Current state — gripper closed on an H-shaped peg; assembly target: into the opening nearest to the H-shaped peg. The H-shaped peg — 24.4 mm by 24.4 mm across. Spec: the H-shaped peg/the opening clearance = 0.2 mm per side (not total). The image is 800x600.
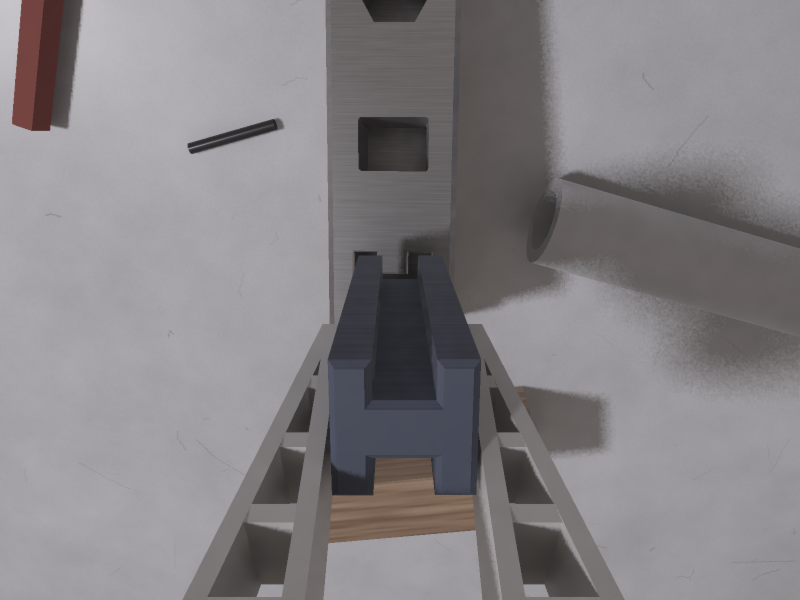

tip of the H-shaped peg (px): x=400, y=294
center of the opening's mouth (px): x=392, y=290
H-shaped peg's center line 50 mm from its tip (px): x=401, y=351
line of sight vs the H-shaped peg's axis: 15°
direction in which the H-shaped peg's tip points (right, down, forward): [-0.01, -0.26, 0.97]

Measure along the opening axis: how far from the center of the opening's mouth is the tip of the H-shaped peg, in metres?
Can't tell exactly from nearly end-on: about 0.0120 to 0.0330 m. A look from the side would settle it.
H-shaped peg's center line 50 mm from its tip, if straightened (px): x=394, y=335
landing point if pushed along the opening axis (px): x=401, y=286

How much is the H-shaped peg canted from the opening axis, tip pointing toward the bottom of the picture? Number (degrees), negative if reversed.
-4

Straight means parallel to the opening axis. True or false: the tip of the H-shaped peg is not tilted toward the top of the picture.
False

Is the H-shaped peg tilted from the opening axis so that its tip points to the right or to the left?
left

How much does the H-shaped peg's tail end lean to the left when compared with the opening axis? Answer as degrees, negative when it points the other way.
-2

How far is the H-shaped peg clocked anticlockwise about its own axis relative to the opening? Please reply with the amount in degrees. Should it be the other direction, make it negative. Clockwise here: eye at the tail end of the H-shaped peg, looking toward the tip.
0

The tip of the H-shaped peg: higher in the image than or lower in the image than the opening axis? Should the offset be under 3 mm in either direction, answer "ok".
ok

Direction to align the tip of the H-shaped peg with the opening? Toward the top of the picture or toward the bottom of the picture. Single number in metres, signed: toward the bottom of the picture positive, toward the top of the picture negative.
0.0014
